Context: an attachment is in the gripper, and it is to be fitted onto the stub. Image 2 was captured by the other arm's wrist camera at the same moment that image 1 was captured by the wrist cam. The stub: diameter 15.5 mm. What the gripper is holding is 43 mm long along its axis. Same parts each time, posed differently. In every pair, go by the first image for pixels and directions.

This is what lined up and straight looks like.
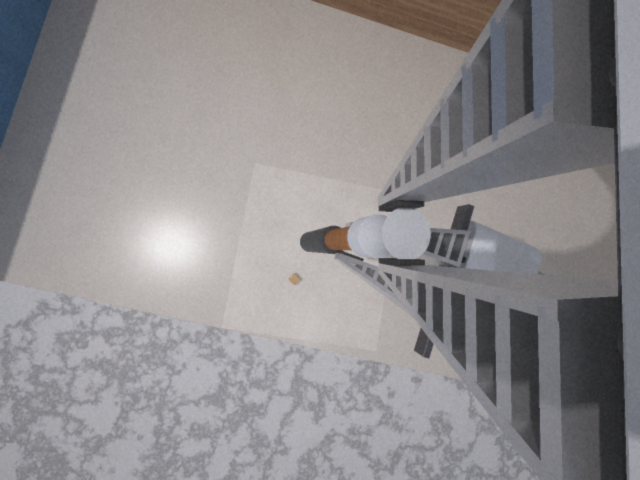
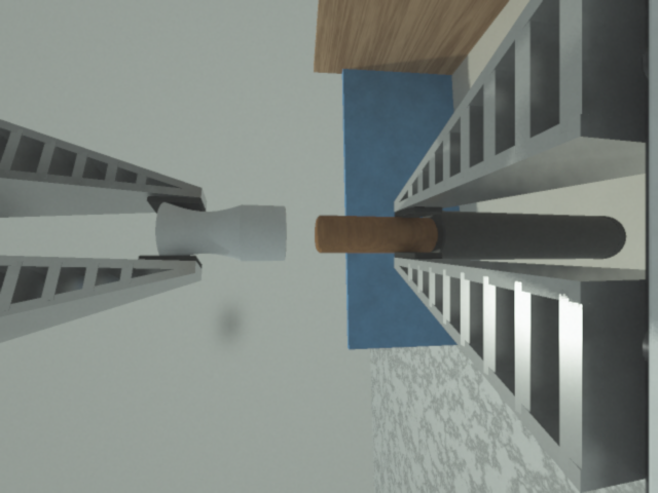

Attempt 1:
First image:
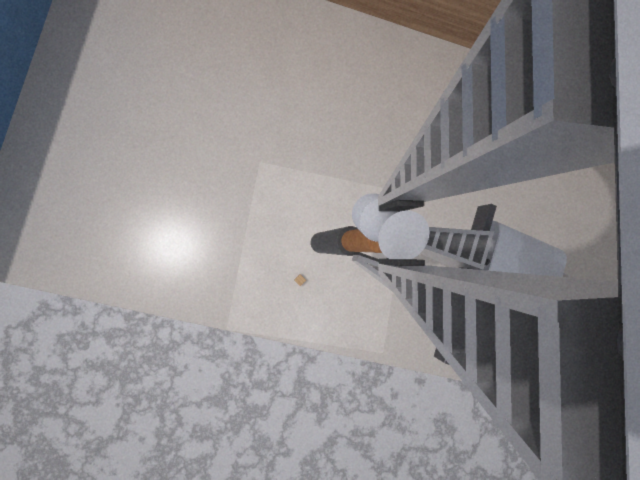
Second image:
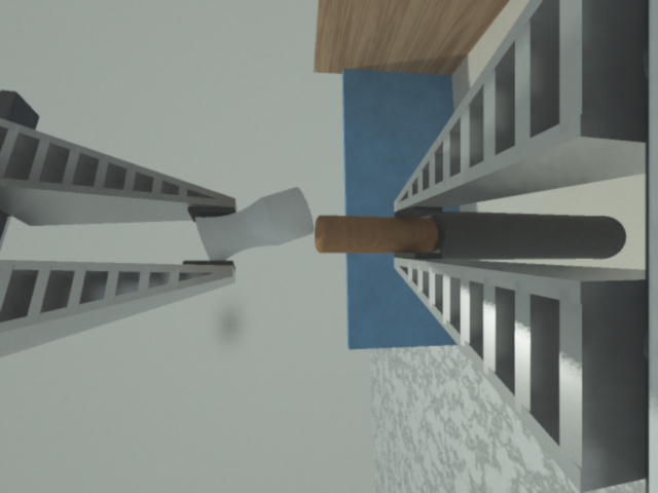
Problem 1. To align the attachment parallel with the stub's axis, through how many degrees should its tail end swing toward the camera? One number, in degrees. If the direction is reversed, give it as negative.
-8

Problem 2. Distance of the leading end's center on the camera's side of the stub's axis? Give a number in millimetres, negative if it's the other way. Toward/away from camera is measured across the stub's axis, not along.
5.0
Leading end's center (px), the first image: [371, 213]
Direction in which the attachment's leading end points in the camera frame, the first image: [-0.14, -0.31, 0.94]
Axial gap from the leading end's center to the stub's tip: 3.7 mm

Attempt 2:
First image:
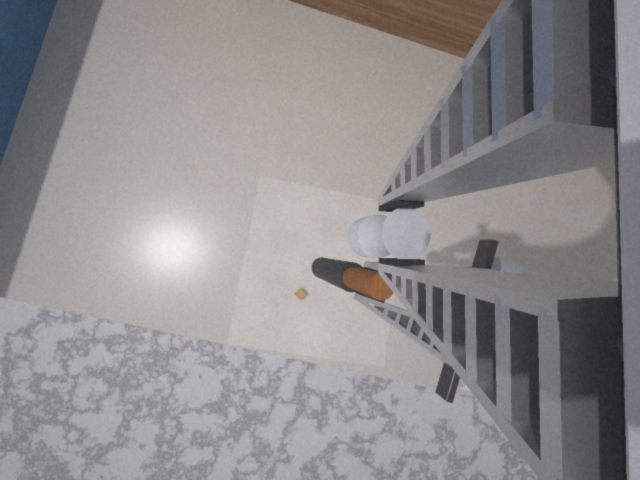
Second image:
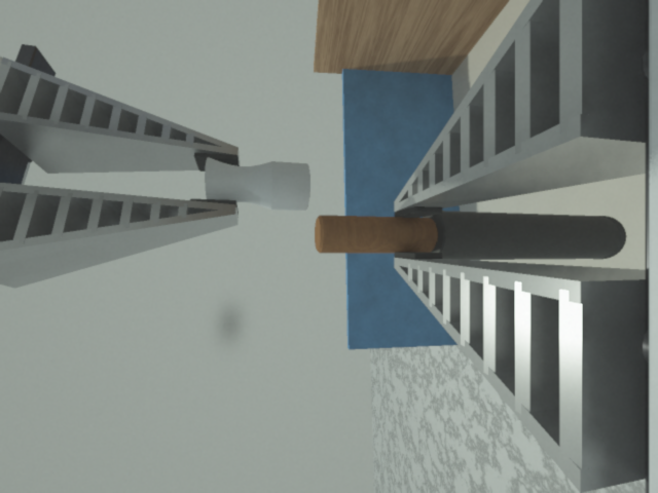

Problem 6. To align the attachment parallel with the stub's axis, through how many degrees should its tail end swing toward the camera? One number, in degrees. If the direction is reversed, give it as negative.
0

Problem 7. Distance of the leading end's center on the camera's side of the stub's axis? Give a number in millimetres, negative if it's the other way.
14.1
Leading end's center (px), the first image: [366, 237]
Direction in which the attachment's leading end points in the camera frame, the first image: [-0.22, 0.02, 0.97]
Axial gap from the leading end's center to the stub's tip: 1.5 mm

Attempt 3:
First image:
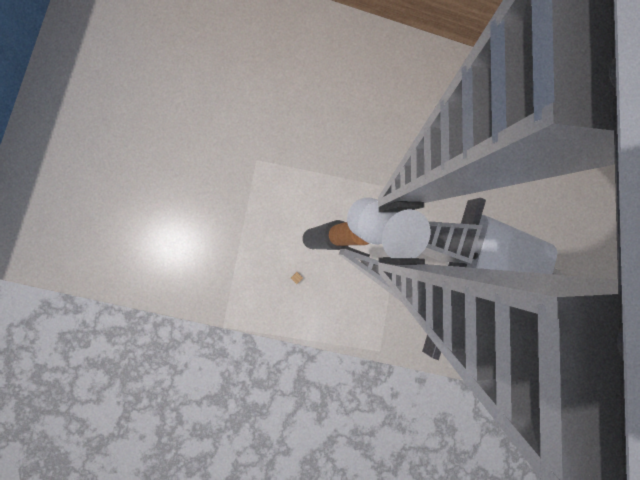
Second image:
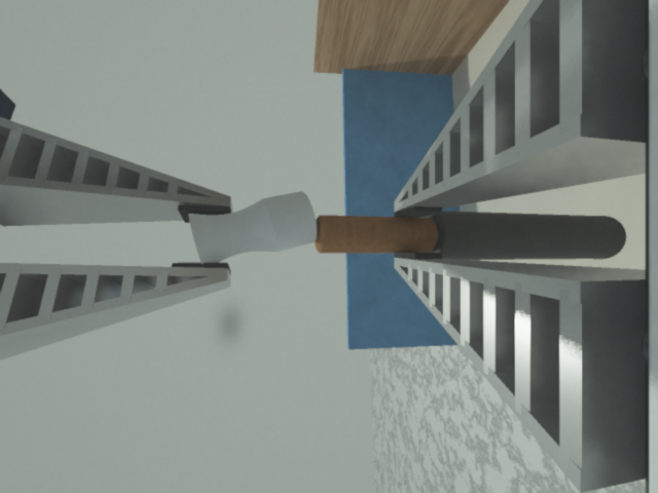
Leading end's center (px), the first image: [365, 217]
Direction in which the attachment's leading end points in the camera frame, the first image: [-0.23, -0.25, 0.94]
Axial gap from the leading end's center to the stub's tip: 3.7 mm

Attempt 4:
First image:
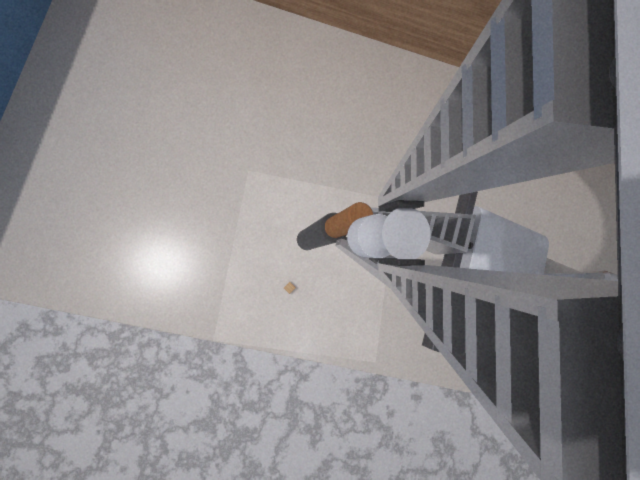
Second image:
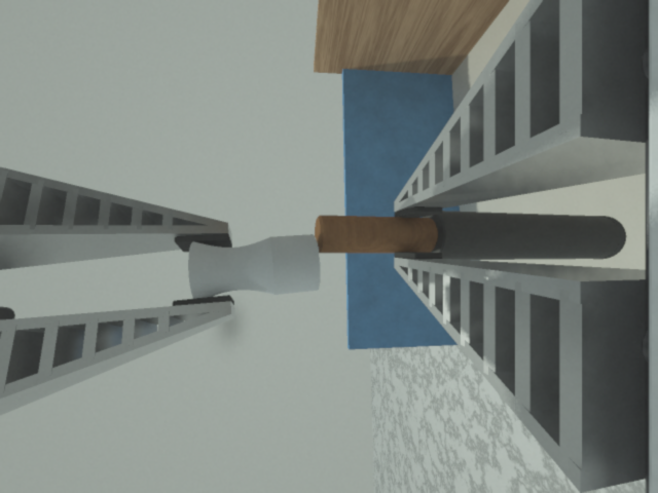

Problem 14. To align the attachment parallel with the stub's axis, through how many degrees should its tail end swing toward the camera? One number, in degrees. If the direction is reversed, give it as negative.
-3
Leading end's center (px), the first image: [366, 237]
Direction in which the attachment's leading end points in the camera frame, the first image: [-0.22, 0.02, 0.97]
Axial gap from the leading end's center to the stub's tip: 1.9 mm
